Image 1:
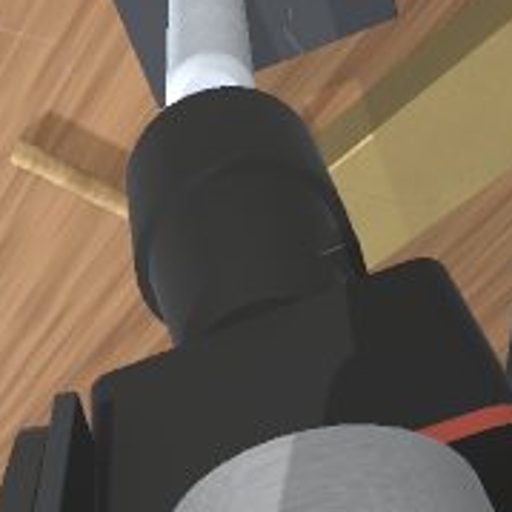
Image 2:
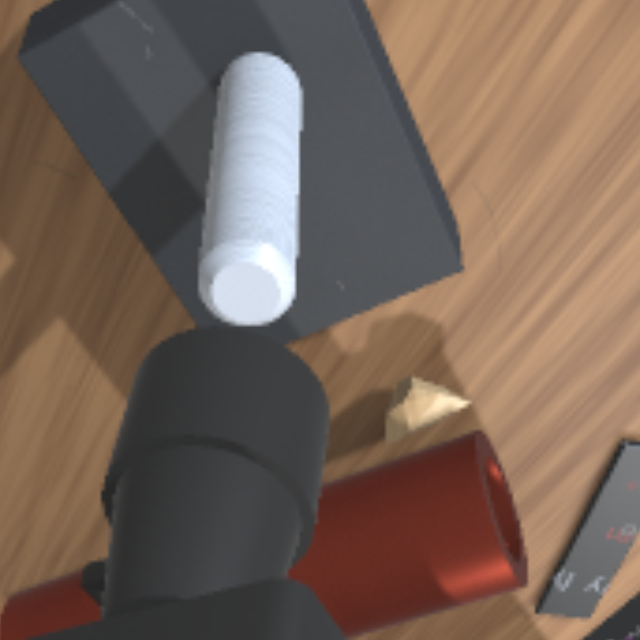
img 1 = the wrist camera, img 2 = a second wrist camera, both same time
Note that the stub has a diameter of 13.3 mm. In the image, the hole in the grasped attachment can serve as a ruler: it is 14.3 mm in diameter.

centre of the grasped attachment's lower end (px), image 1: (221, 181)
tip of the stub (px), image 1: (211, 103)
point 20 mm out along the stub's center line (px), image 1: (214, 173)
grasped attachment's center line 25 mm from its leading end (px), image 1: (253, 296)
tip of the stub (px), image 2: (246, 293)
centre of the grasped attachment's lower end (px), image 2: (231, 408)
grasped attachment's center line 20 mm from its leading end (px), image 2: (205, 528)
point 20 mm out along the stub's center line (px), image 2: (239, 390)
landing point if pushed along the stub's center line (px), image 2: (240, 296)
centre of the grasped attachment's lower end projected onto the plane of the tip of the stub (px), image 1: (217, 100)
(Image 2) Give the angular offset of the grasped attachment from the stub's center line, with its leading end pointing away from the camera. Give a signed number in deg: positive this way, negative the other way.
-2.3
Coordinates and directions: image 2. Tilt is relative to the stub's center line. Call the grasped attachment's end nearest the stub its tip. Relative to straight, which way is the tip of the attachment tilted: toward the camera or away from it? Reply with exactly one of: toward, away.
toward
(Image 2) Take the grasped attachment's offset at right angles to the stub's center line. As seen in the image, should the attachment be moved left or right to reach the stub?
Right
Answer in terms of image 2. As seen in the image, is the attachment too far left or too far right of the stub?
Too far left
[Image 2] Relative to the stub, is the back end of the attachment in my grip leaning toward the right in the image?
No
